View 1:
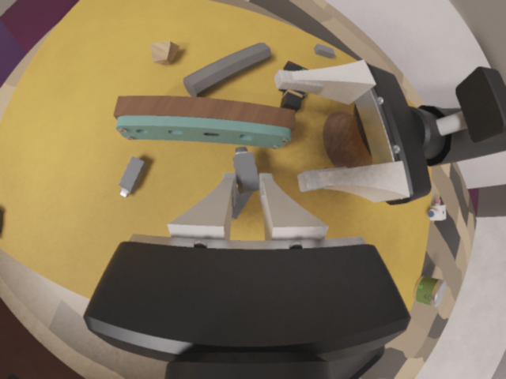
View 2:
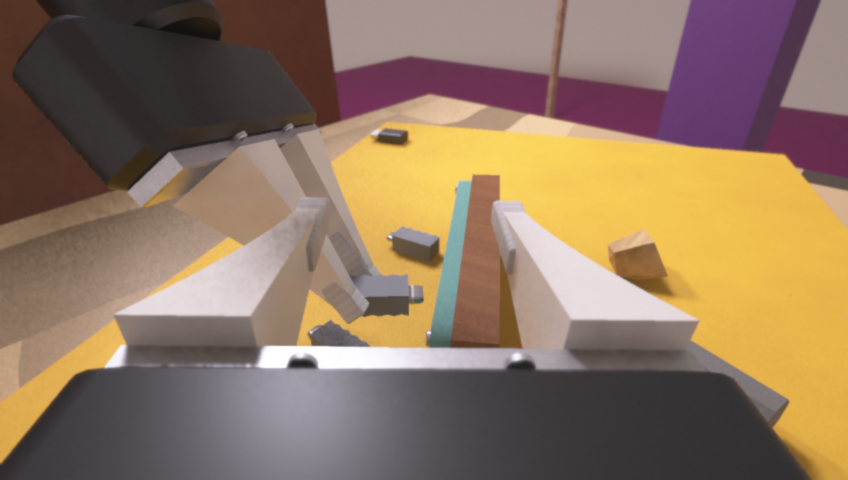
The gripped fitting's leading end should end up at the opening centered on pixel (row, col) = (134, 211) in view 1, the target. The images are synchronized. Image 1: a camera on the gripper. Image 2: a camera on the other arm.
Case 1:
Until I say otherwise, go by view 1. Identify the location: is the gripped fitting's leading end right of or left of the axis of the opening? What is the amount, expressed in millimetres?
Right, 20.0 mm
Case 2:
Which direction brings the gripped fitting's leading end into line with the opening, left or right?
Left
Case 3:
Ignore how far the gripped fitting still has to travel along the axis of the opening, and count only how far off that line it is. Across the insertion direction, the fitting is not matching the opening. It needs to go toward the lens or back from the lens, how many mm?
Toward the lens, 3.7 mm.
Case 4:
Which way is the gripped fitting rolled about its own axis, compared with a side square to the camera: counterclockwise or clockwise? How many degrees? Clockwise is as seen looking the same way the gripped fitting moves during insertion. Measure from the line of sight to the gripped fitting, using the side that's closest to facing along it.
Can't tell exactly from this view: probably between 49° clockwise and 12° clockwise. I'd look again from closer, or from another side.
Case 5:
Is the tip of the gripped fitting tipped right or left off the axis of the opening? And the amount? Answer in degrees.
Left, 12°
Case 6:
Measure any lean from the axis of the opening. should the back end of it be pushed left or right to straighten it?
left
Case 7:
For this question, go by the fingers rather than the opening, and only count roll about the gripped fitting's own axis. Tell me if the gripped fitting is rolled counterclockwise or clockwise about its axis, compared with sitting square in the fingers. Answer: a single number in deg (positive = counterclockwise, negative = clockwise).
-19
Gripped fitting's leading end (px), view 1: x=240, y=147
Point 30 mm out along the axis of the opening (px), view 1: x=208, y=179
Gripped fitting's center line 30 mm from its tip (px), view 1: x=249, y=191
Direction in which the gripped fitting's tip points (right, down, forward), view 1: [-0.20, -0.98, 0.09]
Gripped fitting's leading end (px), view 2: x=423, y=294
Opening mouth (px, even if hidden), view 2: x=447, y=262
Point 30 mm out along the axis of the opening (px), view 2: x=377, y=258
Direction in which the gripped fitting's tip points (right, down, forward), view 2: [1.00, -0.02, 0.06]
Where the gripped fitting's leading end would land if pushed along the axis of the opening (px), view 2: x=441, y=295
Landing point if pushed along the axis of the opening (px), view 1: x=241, y=137
